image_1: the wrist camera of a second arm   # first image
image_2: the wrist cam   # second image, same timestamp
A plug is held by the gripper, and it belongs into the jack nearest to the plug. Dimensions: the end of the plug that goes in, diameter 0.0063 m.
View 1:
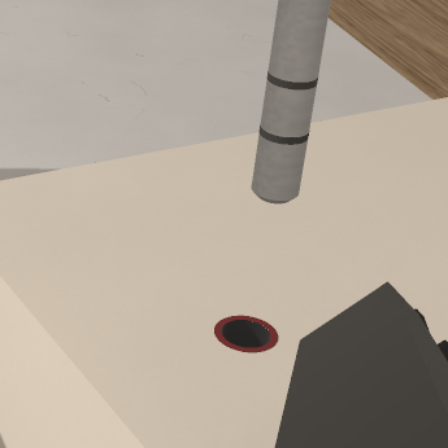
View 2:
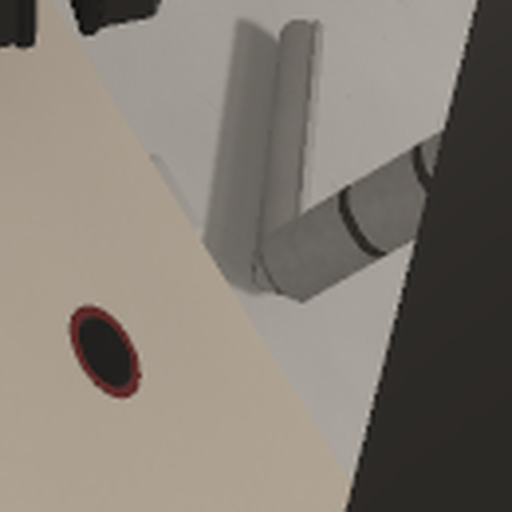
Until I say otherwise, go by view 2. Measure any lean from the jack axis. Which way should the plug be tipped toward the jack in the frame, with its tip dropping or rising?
dropping
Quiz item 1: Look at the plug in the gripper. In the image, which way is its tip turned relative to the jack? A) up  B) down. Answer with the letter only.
A
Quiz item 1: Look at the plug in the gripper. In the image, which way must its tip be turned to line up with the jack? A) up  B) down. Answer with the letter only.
B
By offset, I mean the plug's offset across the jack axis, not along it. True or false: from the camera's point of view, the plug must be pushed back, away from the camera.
True
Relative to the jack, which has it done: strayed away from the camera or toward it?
toward
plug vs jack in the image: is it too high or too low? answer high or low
low
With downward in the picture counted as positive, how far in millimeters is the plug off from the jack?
+2 mm
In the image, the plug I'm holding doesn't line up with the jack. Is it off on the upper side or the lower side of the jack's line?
lower
